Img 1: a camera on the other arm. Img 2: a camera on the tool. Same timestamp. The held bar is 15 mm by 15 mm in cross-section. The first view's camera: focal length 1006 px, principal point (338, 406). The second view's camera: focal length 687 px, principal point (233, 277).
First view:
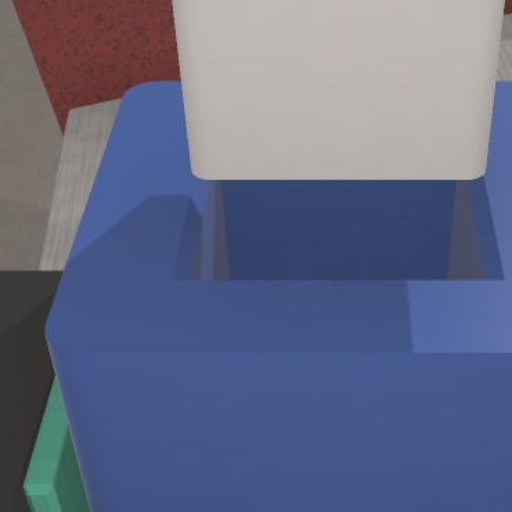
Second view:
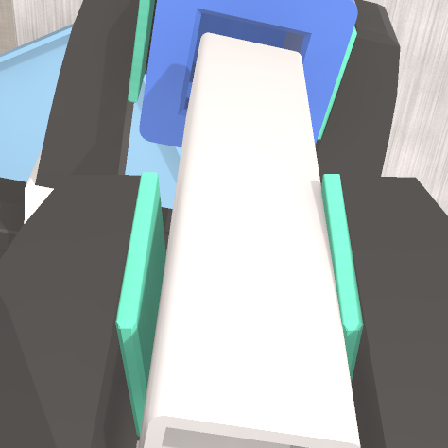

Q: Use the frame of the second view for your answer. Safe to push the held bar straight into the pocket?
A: Yes. It's lined up and straight, so push it straight in.

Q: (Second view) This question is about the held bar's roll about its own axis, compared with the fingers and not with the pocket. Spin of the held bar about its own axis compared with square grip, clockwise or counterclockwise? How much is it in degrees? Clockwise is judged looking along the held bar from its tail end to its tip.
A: clockwise, 12°

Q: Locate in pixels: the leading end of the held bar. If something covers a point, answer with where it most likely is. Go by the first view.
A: (338, 109)

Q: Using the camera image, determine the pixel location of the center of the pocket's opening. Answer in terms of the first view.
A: (338, 192)

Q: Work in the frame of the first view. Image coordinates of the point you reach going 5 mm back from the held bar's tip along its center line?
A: (338, 19)

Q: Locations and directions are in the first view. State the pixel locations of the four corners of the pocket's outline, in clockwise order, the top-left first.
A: (216, 127), (461, 127), (487, 271), (189, 271)

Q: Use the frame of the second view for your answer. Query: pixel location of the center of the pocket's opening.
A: (242, 75)

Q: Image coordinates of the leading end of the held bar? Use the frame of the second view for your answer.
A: (241, 90)

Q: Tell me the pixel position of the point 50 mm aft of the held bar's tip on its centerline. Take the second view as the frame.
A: (239, 319)

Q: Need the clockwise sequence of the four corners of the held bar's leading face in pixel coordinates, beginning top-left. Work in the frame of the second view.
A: (202, 31), (303, 53), (277, 142), (184, 124)

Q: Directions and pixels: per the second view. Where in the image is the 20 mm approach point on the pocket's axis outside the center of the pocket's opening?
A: (241, 137)

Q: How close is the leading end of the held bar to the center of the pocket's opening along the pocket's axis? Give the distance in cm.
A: 0.53 cm

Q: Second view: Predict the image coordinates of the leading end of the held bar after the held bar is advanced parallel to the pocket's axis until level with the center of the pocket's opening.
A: (242, 75)

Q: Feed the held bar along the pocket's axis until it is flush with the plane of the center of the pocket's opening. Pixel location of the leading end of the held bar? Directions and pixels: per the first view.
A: (338, 192)
